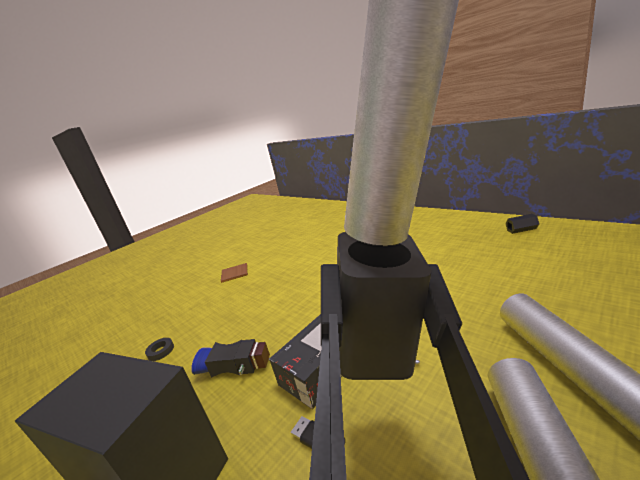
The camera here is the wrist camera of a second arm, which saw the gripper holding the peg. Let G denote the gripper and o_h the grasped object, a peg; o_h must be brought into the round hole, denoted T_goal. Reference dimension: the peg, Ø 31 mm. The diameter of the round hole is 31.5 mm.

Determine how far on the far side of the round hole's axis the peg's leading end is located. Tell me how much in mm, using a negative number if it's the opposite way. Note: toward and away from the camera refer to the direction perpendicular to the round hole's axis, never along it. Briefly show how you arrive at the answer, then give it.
Tip at (375, 229), round hole at (379, 251)
Gap along the axis ≈ 12.2 mm
Pushed straight in, it lands at (373, 251)
Its miss has a component of 0.6 px nearer to the camera
Scale that way ≈ 0.92 px/mm
Offset = 0.6 / 0.92 = 0.7 mm
Final answer: -0.7
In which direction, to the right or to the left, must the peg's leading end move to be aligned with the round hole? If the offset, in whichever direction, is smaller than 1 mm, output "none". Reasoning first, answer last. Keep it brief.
Tip at (375, 229), round hole at (379, 251)
Gap along the axis ≈ 12.2 mm
Pushed straight in, it lands at (373, 251)
Its miss has a component of 5.3 px to the left
Scale that way ≈ 2.01 px/mm
Offset = 5.3 / 2.01 = 2.6 mm
Final answer: Right
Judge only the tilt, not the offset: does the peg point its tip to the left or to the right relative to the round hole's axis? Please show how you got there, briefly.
Tip at (375, 229)
50 mm back along its center line: (393, 122)
If it were straight, that would be at (384, 121)
The difference has a component of 8.6 px to the right
At about 2.44 px/mm, that's 8.6 / 2.44 = 3.5 mm
Its rear end leans asin(3.5 / 50) = 4° that way, so its tip points to the left
Final answer: Left
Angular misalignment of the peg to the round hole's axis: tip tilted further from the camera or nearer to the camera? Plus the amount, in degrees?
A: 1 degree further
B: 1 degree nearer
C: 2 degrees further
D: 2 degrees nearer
C
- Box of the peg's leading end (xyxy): [344, 216, 407, 245]
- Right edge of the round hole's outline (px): (411, 254)
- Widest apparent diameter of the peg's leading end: 64 px
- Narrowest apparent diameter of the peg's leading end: 27 px
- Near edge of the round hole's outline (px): (378, 267)
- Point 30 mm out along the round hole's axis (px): (384, 194)
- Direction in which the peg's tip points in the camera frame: [-0.06, 0.88, 0.47]
